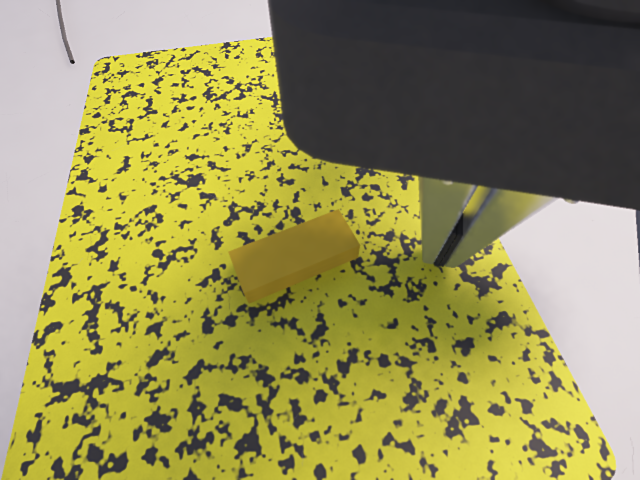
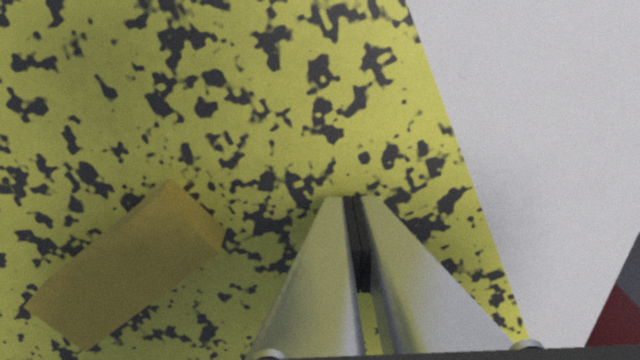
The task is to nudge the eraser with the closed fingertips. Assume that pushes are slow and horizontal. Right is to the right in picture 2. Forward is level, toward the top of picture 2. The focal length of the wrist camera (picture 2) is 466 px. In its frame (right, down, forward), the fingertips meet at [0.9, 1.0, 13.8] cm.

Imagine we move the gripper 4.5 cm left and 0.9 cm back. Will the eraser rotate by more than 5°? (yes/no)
no

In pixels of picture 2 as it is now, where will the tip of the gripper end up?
[200, 242]
